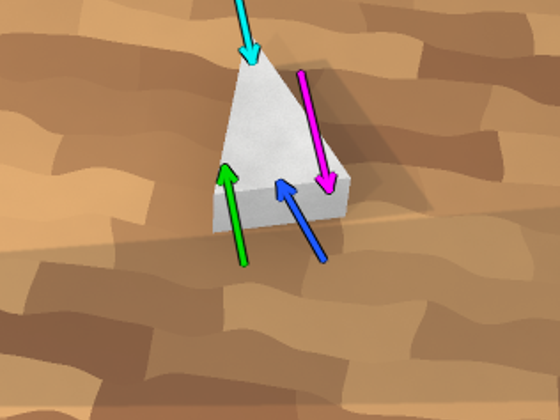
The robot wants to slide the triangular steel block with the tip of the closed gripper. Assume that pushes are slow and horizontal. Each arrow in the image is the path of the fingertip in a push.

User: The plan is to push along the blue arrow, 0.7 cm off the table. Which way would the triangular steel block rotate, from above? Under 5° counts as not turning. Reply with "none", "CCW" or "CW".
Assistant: none
